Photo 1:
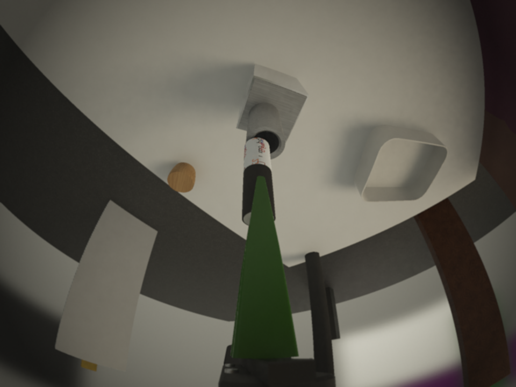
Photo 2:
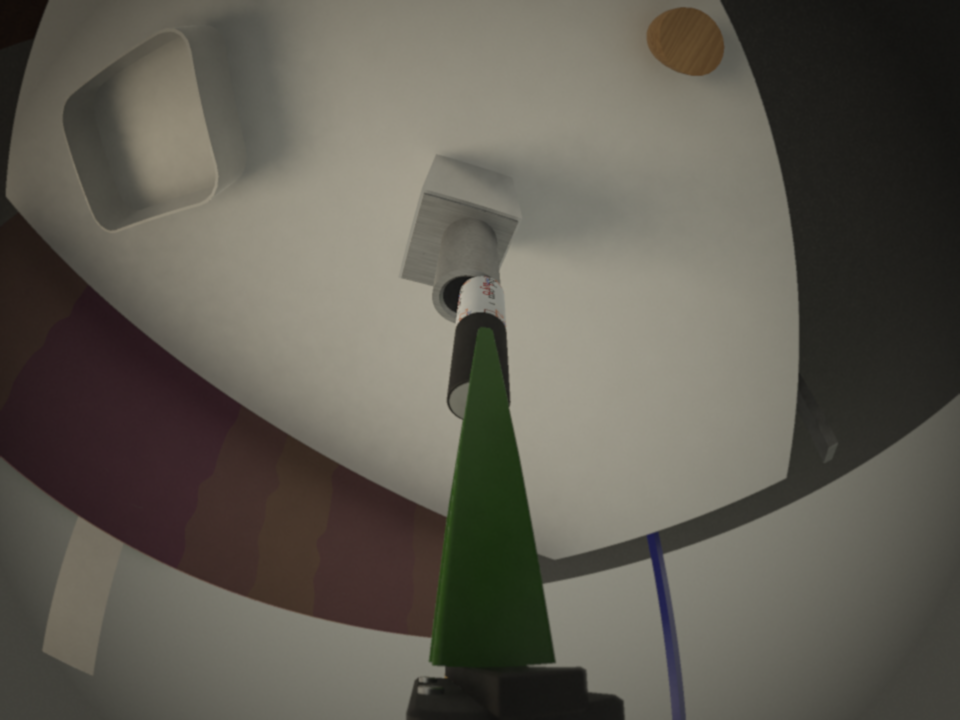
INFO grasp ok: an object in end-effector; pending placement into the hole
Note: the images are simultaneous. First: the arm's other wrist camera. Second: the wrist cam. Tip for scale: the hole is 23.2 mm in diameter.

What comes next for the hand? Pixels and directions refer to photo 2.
Tilt the object's rear end 6° away from the viewer, pivoting on its tip. Move the object 7.3 mm to the left and 2.7 mm away from the viewer. Then guide it straight in.
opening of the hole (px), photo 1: (265, 144)
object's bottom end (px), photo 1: (256, 147)
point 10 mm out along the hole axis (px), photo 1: (265, 150)
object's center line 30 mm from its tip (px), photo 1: (257, 172)
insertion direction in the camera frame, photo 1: [0.00, -0.71, 0.70]
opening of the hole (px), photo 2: (466, 298)
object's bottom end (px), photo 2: (482, 295)
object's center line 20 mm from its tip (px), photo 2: (481, 318)
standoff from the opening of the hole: 1.2 mm
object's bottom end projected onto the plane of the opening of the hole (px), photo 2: (482, 294)
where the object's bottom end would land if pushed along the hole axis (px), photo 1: (256, 146)

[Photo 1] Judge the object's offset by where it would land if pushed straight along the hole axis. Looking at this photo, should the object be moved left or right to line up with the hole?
It should be moved right.

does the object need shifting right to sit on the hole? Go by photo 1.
yes

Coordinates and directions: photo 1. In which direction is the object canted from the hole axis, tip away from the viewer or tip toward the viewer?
toward
